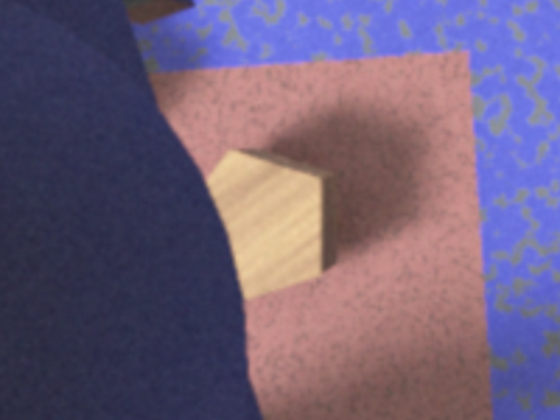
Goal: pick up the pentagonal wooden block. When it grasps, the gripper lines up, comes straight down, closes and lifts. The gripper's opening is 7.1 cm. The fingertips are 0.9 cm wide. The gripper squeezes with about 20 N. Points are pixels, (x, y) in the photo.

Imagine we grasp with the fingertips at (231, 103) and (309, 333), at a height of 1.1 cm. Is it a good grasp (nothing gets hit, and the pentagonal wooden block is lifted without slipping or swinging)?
Yes
